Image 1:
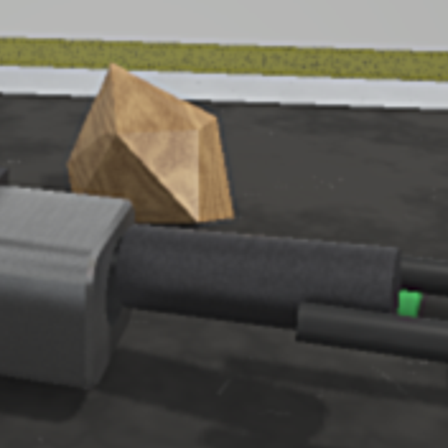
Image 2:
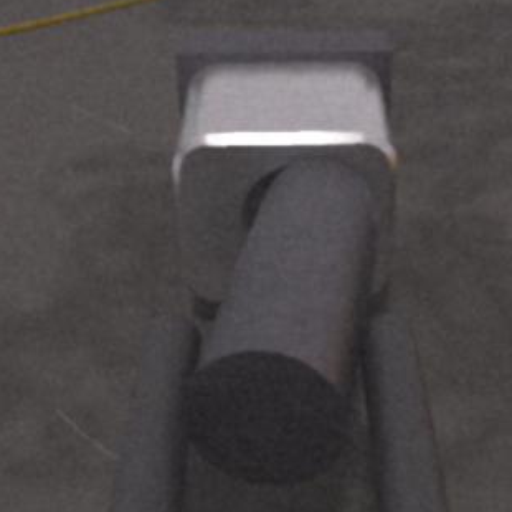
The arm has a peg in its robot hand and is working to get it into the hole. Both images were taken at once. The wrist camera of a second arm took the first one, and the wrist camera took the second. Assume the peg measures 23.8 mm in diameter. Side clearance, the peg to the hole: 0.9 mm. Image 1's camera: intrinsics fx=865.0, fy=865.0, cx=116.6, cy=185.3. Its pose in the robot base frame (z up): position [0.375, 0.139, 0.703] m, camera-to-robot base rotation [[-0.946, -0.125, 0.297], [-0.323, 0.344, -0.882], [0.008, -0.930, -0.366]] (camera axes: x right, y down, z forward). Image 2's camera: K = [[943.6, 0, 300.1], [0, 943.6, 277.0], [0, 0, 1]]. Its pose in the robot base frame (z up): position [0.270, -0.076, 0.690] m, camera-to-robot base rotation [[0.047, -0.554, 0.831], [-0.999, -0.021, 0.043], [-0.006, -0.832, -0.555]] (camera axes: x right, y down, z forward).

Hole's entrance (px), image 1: x=118, y=280
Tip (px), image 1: x=132, y=266
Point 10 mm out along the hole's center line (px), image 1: x=152, y=285
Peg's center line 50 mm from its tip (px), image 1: x=309, y=285
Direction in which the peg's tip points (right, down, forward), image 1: [-0.91, -0.06, 0.40]
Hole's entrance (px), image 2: x=300, y=218
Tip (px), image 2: x=319, y=213
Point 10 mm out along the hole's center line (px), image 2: x=301, y=243
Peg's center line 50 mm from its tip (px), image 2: x=286, y=340
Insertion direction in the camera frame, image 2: [-0.02, -0.55, 0.83]
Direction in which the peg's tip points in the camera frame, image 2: [0.13, -0.47, 0.87]
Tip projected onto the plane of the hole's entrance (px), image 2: x=319, y=205
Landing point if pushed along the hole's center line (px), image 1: x=121, y=265

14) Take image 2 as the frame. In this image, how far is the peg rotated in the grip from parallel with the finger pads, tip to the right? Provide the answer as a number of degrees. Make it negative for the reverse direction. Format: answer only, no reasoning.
8

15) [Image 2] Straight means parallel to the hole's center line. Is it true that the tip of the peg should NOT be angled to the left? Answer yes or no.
no

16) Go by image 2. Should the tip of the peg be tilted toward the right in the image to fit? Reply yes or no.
no

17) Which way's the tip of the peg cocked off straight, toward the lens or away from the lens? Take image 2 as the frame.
Away

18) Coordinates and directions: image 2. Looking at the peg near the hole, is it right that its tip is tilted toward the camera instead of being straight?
No

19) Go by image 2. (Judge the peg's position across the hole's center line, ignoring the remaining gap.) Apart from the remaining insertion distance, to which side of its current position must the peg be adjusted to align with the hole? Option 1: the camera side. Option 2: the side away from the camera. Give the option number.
2

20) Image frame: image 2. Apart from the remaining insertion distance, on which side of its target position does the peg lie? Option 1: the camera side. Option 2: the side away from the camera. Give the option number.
1

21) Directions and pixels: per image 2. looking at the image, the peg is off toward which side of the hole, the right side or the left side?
the right side

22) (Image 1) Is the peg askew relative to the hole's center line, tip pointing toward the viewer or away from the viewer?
Away

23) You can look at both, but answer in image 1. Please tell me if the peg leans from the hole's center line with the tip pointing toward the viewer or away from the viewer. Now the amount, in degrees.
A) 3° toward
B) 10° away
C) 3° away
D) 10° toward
B

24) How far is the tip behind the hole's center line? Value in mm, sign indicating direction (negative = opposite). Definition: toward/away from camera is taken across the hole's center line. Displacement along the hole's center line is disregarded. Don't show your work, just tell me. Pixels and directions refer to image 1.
2.1
